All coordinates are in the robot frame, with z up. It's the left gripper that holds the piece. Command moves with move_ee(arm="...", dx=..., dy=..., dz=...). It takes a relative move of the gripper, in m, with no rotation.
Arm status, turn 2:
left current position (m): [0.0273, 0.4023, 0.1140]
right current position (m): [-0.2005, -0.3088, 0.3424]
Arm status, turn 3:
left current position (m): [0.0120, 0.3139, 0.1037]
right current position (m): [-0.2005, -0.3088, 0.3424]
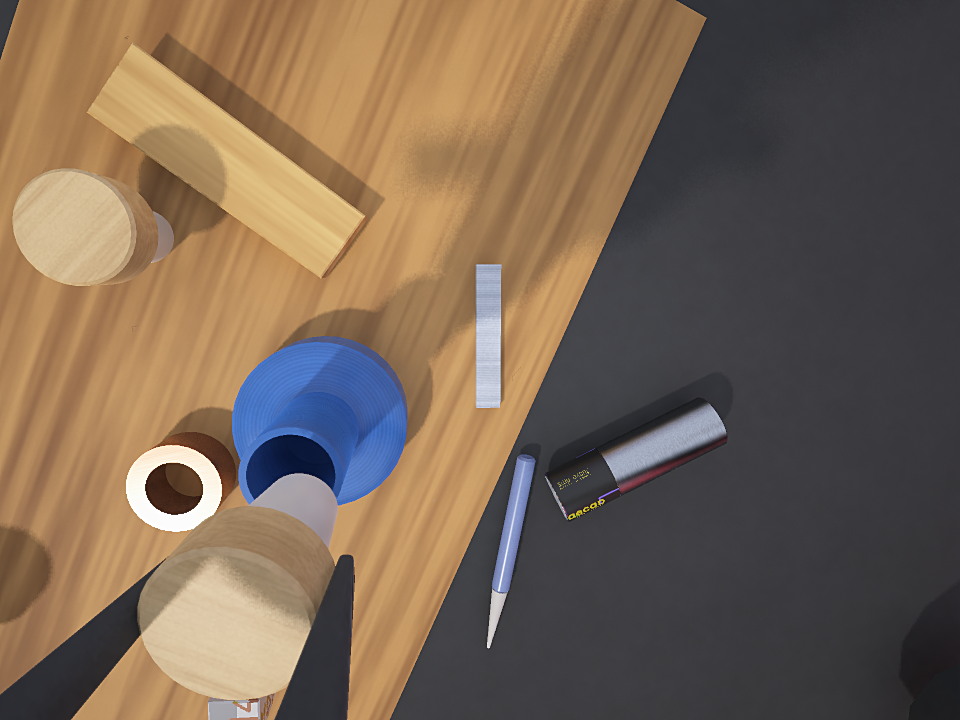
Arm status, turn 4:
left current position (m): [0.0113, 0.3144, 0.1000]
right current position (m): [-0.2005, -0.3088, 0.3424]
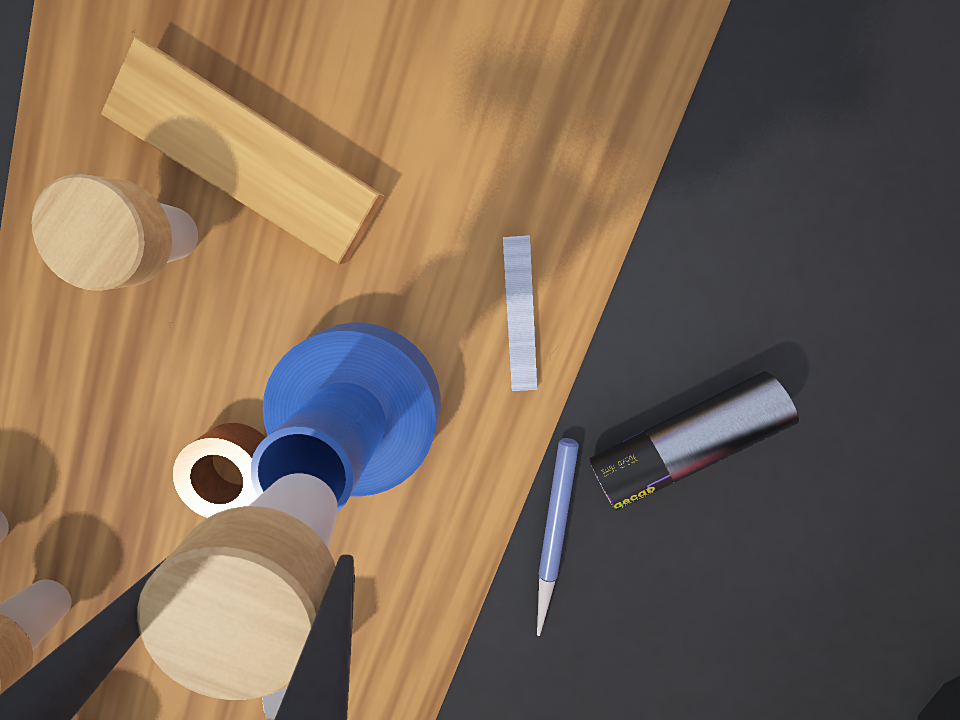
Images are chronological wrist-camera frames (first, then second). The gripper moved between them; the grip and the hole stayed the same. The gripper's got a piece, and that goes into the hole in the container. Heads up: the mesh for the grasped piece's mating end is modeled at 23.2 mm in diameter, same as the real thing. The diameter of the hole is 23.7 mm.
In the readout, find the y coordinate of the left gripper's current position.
0.3144 m
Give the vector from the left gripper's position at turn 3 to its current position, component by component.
[-0.0007, 0.0005, -0.0037]
